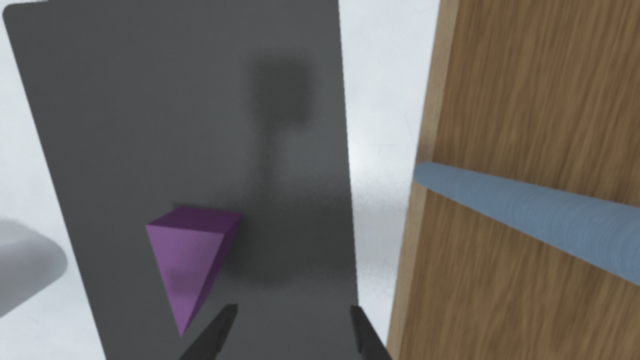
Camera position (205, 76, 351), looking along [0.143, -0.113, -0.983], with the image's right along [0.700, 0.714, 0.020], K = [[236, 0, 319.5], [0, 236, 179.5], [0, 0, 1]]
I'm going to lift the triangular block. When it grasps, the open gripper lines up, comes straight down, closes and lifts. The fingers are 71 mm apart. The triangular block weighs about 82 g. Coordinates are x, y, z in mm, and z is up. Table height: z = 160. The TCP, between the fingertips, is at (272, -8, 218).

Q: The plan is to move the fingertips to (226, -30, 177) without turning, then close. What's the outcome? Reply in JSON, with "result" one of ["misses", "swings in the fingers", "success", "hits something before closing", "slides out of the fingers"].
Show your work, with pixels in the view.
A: Open fingertips: (192, 250) and (283, 252)
Their height above the table: 17 mm
Way in: a finger hits the triangular block at (171, 272).
Answer: {"result": "hits something before closing"}

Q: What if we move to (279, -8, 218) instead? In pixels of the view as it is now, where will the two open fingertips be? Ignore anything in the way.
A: (246, 314) and (357, 315)

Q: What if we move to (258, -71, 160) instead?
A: (199, 295) and (279, 296)

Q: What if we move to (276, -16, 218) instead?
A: (235, 319) and (346, 320)

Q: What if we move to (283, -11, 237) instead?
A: (239, 346) and (365, 348)

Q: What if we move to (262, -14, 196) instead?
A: (232, 281) and (330, 283)
